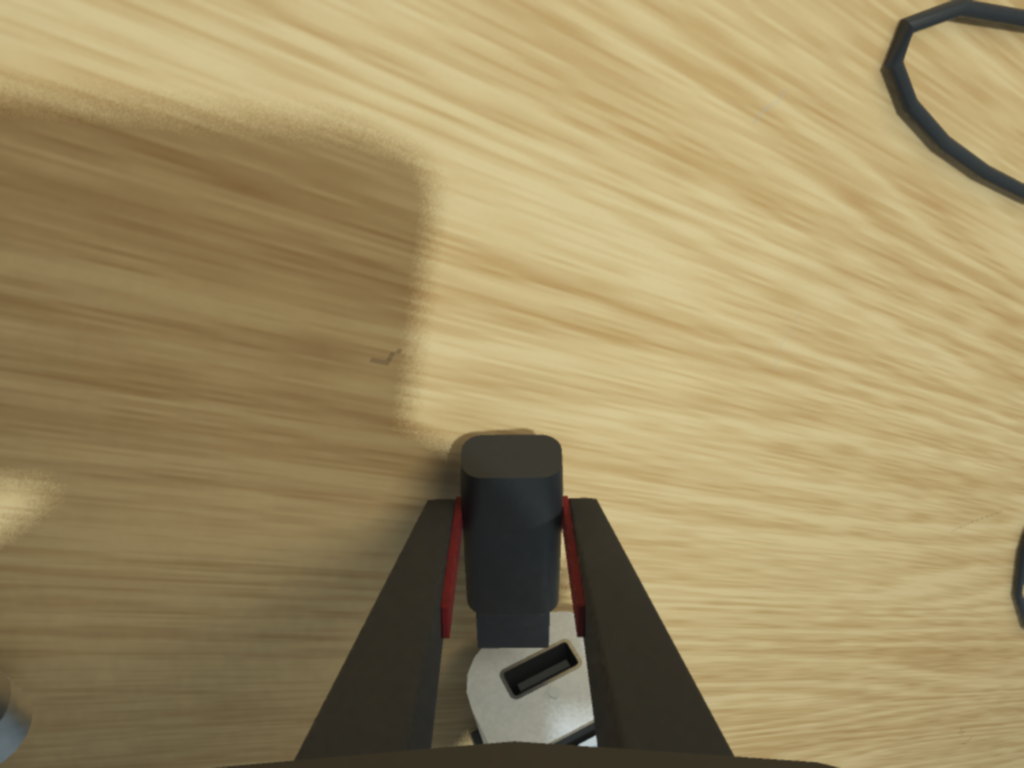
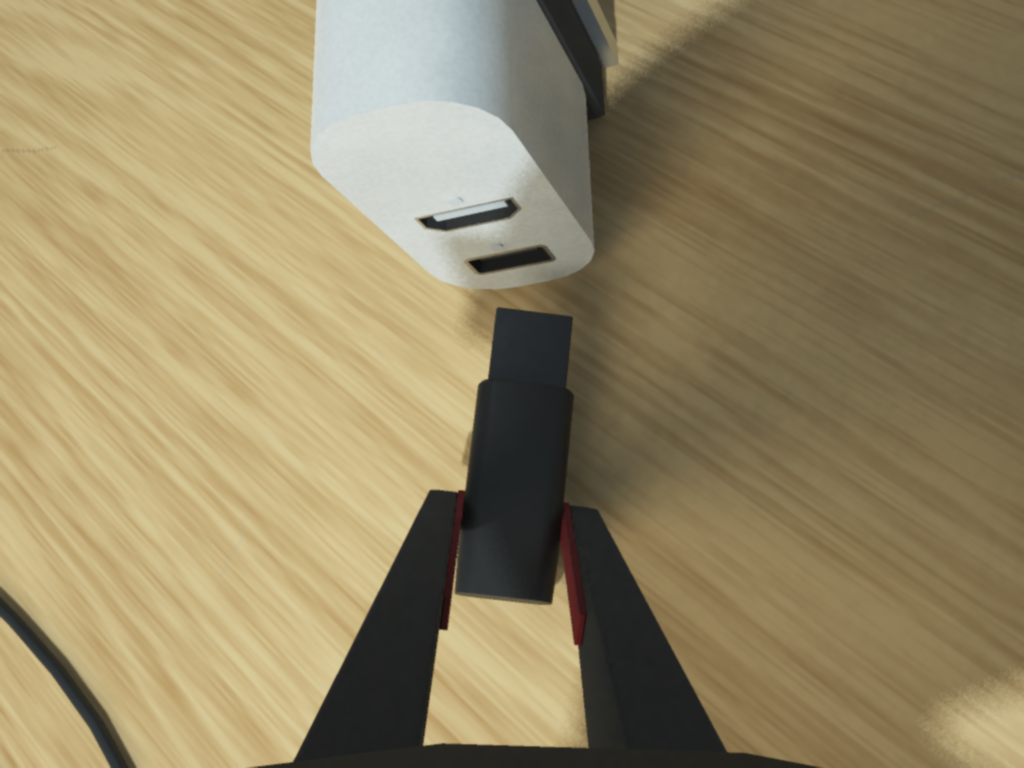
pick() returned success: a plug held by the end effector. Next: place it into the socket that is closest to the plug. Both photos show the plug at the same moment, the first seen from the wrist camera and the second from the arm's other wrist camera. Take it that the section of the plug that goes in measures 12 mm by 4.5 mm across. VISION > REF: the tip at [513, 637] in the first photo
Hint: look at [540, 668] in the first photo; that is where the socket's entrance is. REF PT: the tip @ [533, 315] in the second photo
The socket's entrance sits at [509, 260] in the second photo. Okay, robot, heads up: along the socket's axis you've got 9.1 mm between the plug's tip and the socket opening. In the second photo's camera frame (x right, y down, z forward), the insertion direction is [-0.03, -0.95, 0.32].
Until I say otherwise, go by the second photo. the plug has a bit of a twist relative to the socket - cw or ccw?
cw
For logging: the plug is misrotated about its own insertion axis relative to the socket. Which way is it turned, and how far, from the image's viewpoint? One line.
clockwise 25 degrees
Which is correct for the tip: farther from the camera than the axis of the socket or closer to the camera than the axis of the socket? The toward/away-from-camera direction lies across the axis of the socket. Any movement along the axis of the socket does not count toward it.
farther
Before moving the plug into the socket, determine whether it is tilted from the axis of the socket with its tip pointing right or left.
right
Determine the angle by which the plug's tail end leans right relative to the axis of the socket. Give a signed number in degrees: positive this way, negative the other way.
-8
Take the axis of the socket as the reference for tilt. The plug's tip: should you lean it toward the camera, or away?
away
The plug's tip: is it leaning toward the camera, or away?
toward
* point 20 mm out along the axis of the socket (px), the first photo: [526, 607]
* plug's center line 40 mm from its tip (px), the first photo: [511, 475]
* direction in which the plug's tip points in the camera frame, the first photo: [0.01, 0.74, 0.67]
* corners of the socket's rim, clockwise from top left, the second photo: [466, 260], [542, 245], [552, 259], [479, 273]
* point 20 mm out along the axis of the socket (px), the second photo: [513, 379]
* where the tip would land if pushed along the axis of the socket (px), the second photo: [532, 263]
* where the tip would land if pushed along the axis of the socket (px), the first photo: [520, 664]
